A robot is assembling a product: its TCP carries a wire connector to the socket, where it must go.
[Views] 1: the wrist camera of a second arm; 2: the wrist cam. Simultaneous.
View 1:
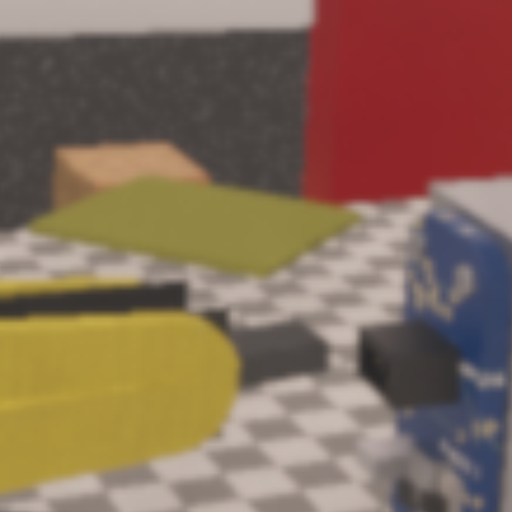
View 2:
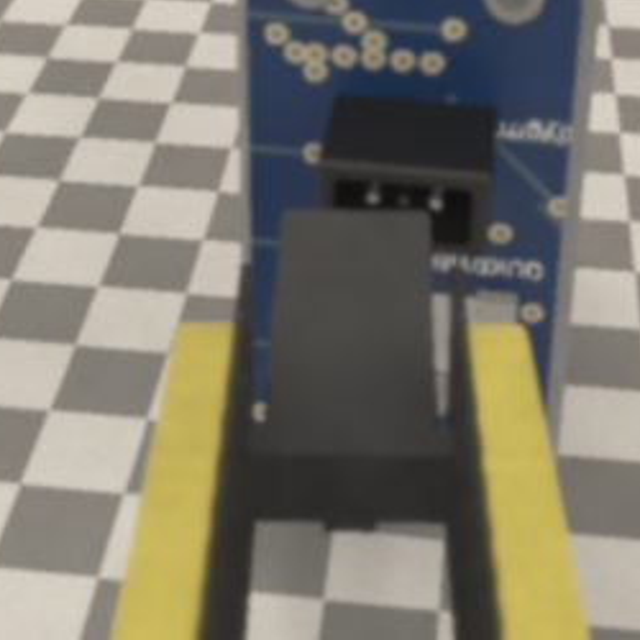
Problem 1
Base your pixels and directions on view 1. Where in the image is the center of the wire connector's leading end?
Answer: (313, 344)

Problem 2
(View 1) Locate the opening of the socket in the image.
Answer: (373, 367)

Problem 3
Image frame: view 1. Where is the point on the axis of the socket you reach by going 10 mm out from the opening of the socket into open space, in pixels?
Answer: (306, 374)

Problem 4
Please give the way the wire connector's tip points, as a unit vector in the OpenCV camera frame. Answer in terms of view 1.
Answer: [0.86, -0.12, 0.50]

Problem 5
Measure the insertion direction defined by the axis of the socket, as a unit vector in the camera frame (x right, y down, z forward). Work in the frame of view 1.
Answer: [0.91, -0.05, 0.41]

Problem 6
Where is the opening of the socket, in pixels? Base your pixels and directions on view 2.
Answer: (402, 212)

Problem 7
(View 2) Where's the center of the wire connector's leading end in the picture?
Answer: (355, 236)

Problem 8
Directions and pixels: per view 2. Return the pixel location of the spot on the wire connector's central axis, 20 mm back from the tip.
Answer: (350, 442)

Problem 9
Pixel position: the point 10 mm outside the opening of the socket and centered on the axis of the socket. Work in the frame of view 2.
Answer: (388, 292)

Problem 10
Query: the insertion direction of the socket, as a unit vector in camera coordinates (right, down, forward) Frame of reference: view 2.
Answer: [0.14, -0.42, 0.90]

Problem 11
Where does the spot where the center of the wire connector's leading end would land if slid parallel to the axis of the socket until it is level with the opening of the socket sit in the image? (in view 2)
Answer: (368, 173)

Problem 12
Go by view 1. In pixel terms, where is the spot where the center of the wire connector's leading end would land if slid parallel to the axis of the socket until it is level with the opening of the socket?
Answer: (367, 339)

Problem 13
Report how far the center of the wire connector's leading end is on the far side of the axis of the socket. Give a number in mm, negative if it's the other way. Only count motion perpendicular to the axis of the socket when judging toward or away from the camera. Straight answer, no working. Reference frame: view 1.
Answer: 1.2

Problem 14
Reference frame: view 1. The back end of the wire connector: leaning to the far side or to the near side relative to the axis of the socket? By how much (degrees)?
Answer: near side, 5 degrees

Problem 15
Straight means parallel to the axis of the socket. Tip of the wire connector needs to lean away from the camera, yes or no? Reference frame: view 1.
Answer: No

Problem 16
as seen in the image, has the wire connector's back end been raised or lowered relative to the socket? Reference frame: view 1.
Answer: it's been lowered.

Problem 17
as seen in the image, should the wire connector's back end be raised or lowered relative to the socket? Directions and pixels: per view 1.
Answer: it should be raised.
